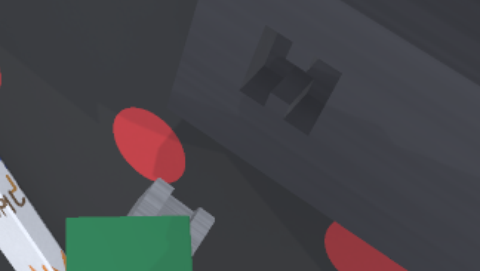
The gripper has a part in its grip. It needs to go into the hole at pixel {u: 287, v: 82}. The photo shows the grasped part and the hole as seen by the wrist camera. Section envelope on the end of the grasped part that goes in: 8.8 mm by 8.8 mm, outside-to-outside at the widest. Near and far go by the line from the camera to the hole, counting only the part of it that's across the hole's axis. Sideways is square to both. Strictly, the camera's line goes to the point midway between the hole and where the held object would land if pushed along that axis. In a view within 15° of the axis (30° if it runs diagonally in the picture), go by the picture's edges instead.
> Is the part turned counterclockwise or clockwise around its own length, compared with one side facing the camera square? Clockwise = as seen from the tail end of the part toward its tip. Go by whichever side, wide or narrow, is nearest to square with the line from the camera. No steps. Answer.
Clockwise
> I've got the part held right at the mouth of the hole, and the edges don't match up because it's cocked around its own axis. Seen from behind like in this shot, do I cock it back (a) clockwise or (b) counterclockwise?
b
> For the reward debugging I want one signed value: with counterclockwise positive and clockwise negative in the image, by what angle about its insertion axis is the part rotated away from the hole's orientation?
-16°
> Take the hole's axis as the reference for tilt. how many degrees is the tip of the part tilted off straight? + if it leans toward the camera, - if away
+13°
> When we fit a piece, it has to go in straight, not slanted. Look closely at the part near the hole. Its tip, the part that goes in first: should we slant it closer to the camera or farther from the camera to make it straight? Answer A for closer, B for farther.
B
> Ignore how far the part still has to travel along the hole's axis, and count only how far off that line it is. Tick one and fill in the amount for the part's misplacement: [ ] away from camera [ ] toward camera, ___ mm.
Away from camera, 17.1 mm
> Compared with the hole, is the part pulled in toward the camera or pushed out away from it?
Pushed out
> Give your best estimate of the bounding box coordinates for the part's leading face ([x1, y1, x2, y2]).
[142, 179, 213, 232]
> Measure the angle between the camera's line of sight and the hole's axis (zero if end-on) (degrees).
43°
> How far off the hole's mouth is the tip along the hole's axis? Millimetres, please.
10.9 mm
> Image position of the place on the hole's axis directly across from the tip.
(237, 136)
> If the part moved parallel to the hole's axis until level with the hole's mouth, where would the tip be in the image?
(222, 158)
